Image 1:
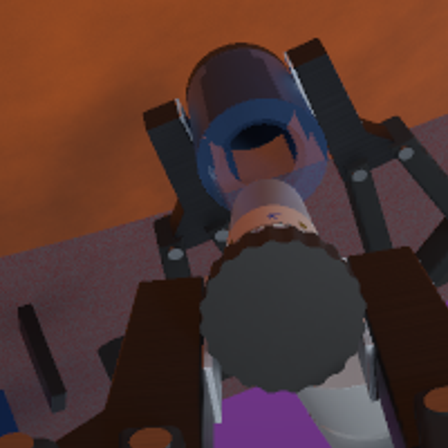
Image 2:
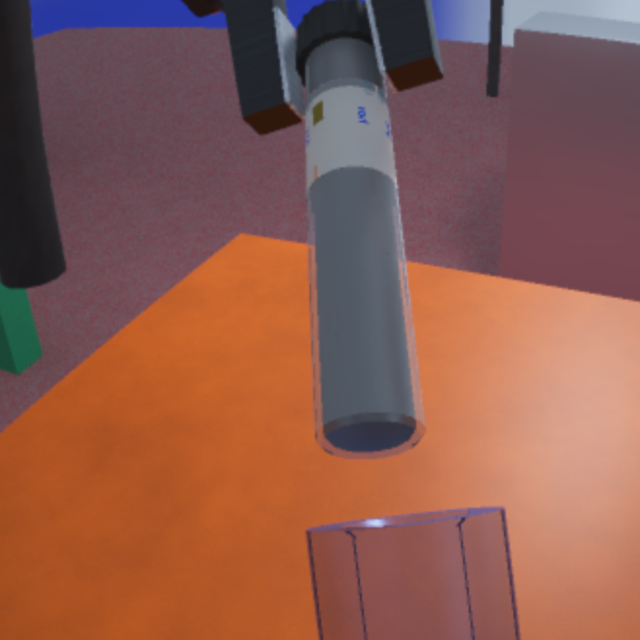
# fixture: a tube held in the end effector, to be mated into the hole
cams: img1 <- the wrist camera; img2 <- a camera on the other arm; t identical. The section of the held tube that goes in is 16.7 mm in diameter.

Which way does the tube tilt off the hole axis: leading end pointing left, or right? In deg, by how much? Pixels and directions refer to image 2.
Left, 1°
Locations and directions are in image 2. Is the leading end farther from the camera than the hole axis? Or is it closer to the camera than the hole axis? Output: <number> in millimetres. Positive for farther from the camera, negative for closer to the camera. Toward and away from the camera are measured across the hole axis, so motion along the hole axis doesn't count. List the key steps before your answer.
Image 2: leading end at (370, 441), hole at (405, 519)
Image 1: leading end at (268, 213), hole at (263, 159)
Let g be the gap along the axis, d the offset away from image 2's camera, and s the offset to the right in image 2
s ≈ -3.9 mm
In image 2 it looks 12.3 mm out along the axis: 1.0 g + 0.06 d = 12.3
In image 1 it looks 12.5 mm out along the axis: 0.41 g - 0.91 d - 0.1 s = 12.5
Solving: g = 12.8 mm, d = -7.6 mm
Final answer: -7.6
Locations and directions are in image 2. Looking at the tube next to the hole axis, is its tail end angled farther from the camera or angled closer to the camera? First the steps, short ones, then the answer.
If it were straight, the tube would be seen about 93° from end-on
It's seen about 112° from end-on
Its tail end leans 112 - 93 = 19° farther from the camera, so its leading end points closer to the camera
Final answer: Farther
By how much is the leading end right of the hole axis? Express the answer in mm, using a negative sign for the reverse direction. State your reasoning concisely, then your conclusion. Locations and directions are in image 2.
Leading end at (370, 441), hole at (405, 519)
Gap along the axis ≈ 12.7 mm
Pushed straight in, it lands at (380, 525)
Its miss has a component of 25.4 px left
Scale that way ≈ 6.48 px/mm
Offset = 25.4 / 6.48 = 3.9 mm
Final answer: -3.9
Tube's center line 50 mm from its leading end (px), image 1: (273, 252)
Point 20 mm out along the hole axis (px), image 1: (275, 193)
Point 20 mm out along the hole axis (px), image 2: (390, 396)
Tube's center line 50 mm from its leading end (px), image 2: (351, 188)
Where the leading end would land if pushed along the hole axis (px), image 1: (261, 190)
